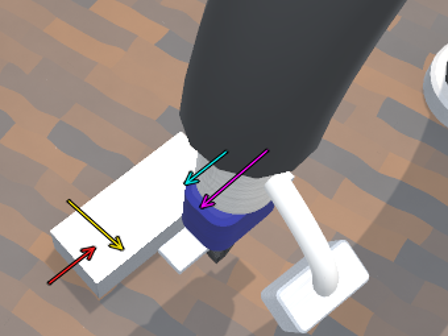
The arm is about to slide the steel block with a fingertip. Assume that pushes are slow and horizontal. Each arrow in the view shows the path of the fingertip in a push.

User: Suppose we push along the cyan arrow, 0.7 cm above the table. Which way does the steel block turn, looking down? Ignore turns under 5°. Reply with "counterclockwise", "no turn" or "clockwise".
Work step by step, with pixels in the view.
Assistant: The push goes from [226, 151] to [186, 183].
In the view, it goes mostly left.
The center of mass is at [141, 213]. Projected to the push's height, it's at [141, 218].
The push's line passes through the center of mass.
Pushing left, through the center of mass, slides it with almost no turn.
Answer: no turn
